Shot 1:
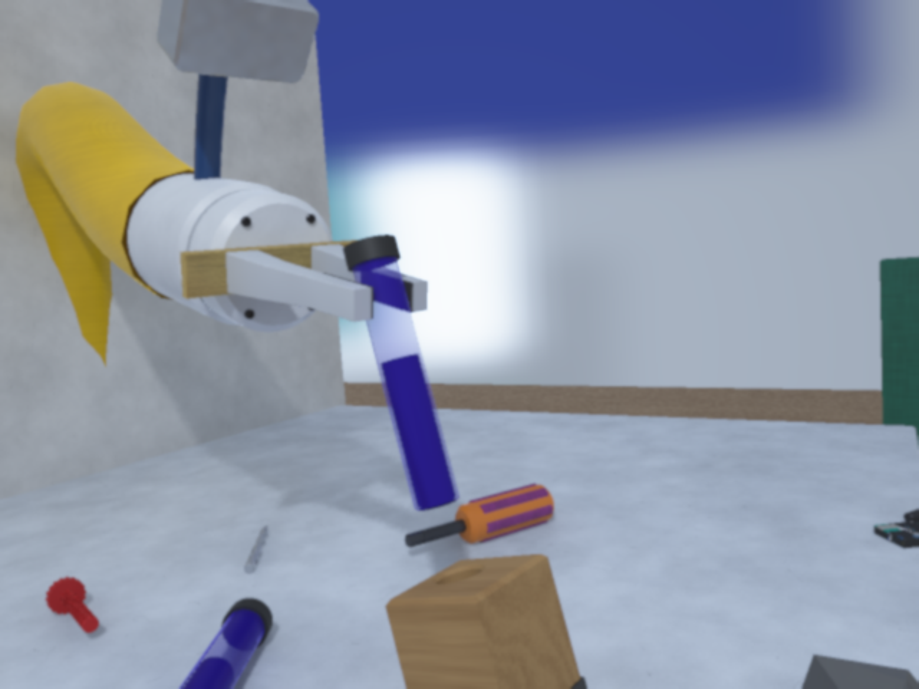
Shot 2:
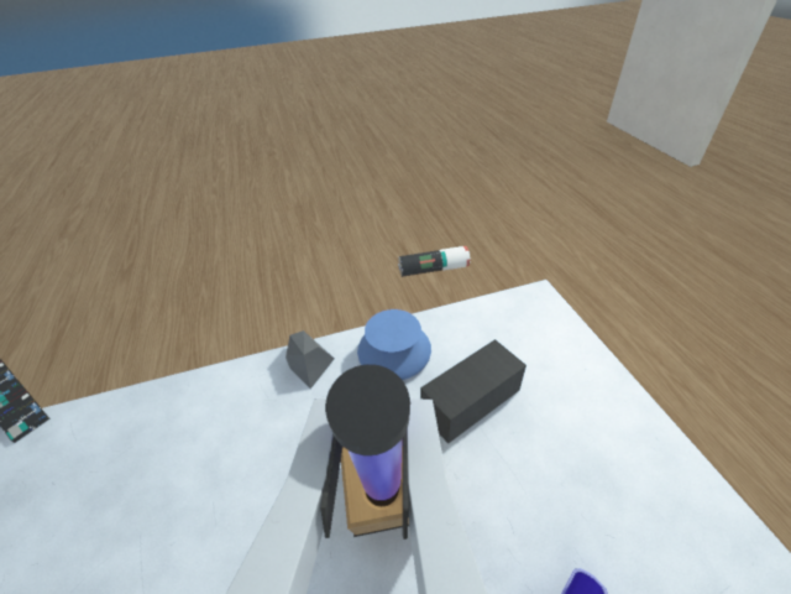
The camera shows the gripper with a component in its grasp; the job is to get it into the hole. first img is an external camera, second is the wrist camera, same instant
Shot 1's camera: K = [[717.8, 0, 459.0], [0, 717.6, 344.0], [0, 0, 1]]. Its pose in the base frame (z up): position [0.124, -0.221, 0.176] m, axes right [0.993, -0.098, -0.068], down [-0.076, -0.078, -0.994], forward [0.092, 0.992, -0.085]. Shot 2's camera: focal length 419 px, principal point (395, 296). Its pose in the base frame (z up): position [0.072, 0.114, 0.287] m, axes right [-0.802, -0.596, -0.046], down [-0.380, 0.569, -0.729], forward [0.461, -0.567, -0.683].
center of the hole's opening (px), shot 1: (458, 573)
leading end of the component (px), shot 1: (437, 504)
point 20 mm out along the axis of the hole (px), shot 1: (445, 523)
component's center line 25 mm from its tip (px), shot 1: (421, 442)
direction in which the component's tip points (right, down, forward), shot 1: [0.26, 0.96, -0.07]
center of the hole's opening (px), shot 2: (381, 486)
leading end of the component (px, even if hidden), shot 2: (381, 479)
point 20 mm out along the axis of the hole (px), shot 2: (380, 480)
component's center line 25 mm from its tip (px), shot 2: (379, 468)
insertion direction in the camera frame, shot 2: [0.00, 0.54, 0.84]
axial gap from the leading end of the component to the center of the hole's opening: 27.8 mm
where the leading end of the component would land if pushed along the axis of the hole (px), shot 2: (383, 488)
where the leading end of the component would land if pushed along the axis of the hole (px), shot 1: (455, 574)
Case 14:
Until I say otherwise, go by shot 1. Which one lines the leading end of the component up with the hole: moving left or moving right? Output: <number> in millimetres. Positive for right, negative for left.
+1.0
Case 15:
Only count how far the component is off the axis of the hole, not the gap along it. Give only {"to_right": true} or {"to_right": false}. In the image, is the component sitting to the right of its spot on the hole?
{"to_right": false}
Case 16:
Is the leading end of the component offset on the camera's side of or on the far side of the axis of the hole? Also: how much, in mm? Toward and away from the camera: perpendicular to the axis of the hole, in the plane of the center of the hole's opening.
0.2 mm to the far side
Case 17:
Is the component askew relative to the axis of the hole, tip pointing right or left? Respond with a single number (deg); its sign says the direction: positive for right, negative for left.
0
